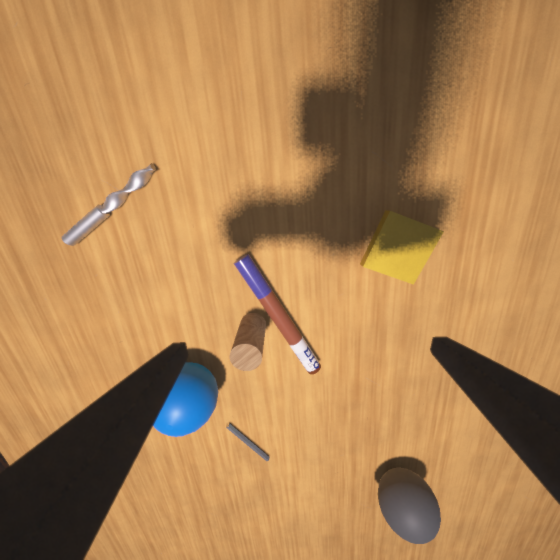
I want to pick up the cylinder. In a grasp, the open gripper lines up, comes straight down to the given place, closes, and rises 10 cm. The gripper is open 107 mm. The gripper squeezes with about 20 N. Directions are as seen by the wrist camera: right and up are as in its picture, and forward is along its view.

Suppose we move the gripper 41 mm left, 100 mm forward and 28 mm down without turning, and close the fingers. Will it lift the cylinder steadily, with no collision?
Yes

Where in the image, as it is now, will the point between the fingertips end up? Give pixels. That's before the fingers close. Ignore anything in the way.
[246, 346]

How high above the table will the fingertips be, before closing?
42 mm
